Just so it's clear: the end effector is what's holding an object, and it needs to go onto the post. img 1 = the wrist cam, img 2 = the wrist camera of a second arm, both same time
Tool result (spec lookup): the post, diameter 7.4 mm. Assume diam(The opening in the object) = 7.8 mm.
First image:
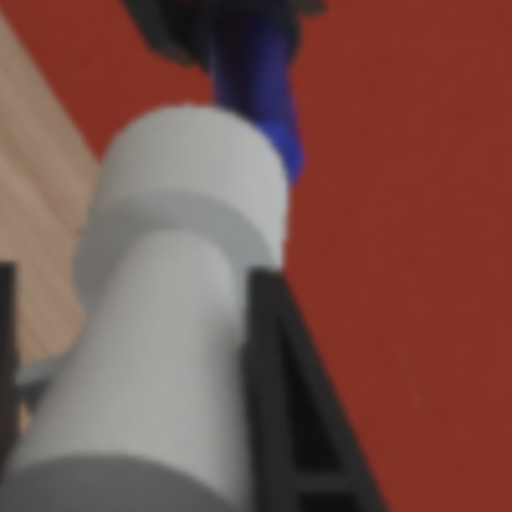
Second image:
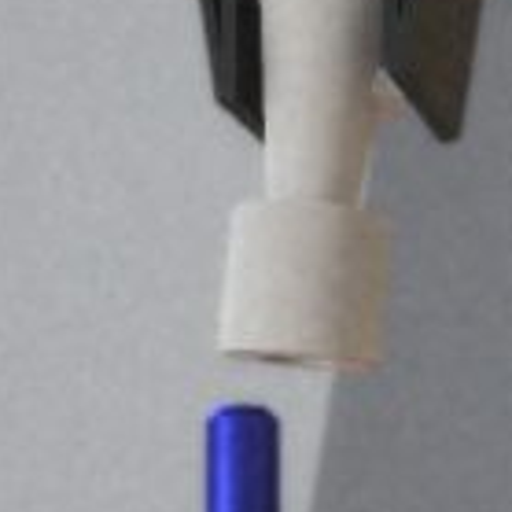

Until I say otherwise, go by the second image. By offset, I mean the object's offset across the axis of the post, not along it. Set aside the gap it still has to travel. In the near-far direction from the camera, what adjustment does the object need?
Move it farther from the camera.
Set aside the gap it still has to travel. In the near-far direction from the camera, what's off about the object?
It's too near the camera.
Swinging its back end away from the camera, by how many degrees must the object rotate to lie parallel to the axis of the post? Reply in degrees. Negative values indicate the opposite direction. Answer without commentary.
3
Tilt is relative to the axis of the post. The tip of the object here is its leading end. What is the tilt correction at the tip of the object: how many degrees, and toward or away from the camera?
3° toward the camera
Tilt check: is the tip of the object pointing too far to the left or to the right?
left
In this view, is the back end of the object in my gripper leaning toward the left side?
No
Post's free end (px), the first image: [261, 167]
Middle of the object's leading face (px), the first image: [192, 189]
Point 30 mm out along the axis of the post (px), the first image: [285, 374]
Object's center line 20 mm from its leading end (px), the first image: [165, 321]
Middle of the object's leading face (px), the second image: [297, 361]
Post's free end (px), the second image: [243, 406]
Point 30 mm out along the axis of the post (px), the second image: [243, 117]
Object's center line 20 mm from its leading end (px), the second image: [316, 161]
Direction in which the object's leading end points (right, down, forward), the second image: [-0.10, 0.98, -0.16]
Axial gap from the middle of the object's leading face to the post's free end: 4 mm
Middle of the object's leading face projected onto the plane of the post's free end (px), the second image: [298, 403]
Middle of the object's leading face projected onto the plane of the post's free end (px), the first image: [191, 165]
